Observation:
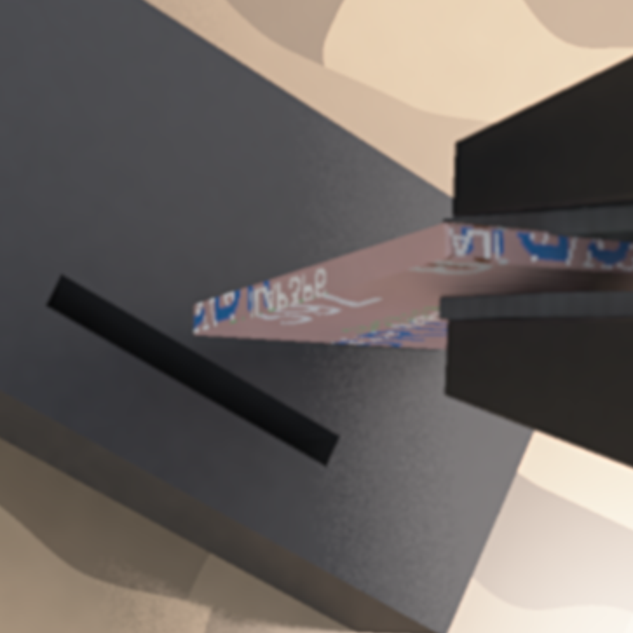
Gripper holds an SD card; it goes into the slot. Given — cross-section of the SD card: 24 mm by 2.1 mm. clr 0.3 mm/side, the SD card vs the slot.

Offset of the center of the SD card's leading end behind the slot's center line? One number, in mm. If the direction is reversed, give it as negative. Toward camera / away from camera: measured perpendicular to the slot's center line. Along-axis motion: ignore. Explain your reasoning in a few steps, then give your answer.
Leading end at [338, 329], slot at [197, 372]
Gap along the axis ≈ 3.6 mm
Pushed straight in, it lands at [318, 334]
Its miss has a component of 126.9 px away from the viewer
Scale that way ≈ 12.37 px/mm
Offset = 126.9 / 12.37 = 10.3 mm
Answer: 10.3
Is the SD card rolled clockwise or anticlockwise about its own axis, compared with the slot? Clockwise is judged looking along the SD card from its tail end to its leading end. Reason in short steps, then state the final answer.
Across its leading end, its midline runs from [338, 315] to [339, 343]
Matched to the slot, that would run from [344, 317] to [333, 341]
So it's rolled about 27° anticlockwise
Answer: anticlockwise
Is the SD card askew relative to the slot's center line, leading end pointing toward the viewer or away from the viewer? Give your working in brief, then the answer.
Leading end at [338, 329]
30 mm back along its center line: [591, 260]
If it were straight, that would be at [553, 276]
The difference has a component of 42.7 px away from the viewer
At about 13.91 px/mm, that's 42.7 / 13.91 = 3.1 mm
Its tail end leans asin(3.1 / 30) = 6° that way, so its leading end points toward the viewer
Answer: toward
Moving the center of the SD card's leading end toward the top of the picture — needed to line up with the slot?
no
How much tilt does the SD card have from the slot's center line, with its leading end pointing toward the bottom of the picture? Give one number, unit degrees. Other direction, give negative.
1
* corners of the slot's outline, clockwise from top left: [61, 273], [340, 436], [326, 467], [44, 305]
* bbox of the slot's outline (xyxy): [44, 273, 340, 467]
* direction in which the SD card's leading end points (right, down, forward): [-0.50, 0.10, 0.86]
